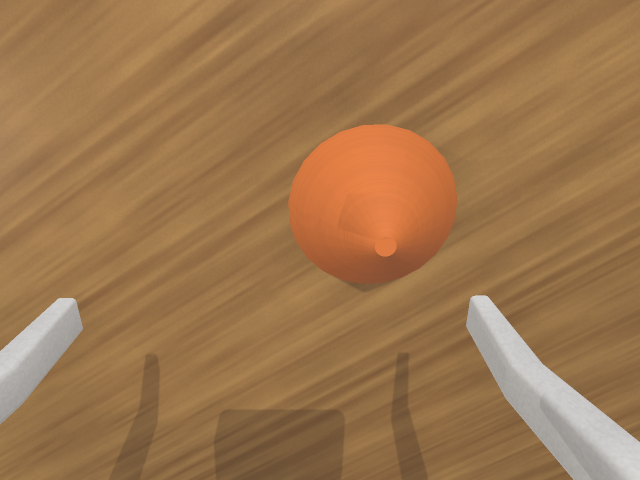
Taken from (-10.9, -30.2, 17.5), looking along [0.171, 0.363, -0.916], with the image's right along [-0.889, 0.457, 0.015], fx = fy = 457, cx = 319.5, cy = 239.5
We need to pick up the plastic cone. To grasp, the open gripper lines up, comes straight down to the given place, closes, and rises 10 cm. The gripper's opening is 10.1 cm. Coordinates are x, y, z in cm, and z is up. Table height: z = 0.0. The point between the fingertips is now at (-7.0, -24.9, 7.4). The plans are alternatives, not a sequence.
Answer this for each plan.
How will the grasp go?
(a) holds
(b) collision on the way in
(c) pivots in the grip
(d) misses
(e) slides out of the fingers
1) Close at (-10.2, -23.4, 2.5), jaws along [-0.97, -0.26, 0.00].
e
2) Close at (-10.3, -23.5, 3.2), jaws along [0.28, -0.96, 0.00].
e
